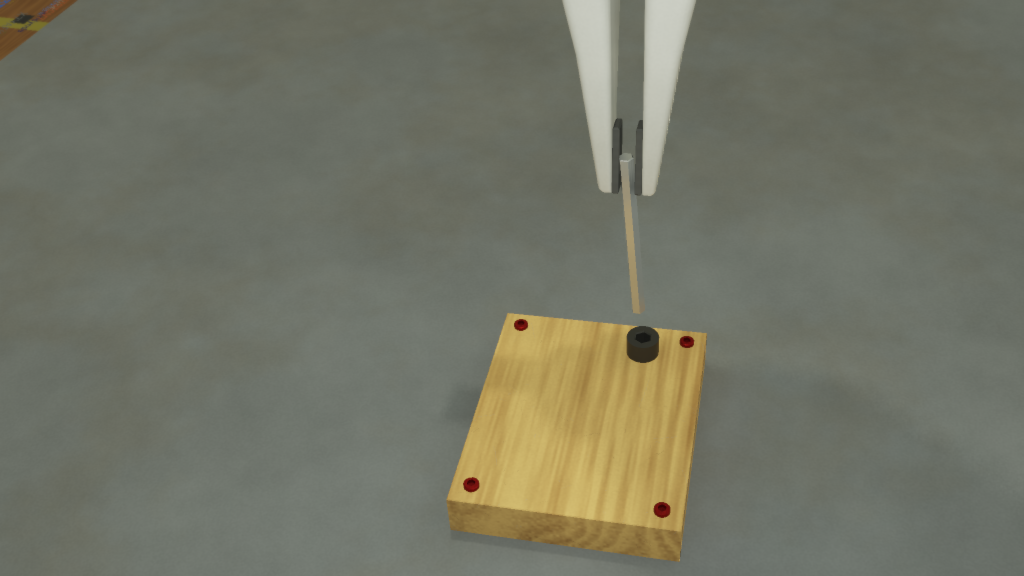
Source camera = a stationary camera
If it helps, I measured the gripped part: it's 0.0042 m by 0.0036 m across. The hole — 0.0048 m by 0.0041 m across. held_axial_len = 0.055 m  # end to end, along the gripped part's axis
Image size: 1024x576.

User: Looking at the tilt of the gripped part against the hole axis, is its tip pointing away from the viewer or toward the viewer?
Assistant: away
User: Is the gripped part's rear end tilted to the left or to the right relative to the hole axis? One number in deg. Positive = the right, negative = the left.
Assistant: -4.1
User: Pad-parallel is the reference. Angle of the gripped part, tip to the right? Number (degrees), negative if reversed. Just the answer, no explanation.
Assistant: 3.7
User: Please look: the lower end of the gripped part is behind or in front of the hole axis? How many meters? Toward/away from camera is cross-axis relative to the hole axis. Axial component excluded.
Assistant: behind, 0.004 m
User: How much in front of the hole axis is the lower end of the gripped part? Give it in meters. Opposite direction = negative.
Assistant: -0.004
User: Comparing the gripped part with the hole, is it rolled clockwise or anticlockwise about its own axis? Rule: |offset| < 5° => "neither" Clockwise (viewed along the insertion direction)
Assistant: anticlockwise
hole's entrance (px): (642,336)
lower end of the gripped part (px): (638,309)
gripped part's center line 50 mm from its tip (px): (627,172)
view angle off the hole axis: 47.5°
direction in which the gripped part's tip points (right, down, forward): [0.13, 0.73, 0.67]
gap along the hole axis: 0.007 m
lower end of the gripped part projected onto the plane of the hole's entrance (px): (638,327)
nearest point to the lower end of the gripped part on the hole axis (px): (643,318)
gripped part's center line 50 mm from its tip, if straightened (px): (641,166)
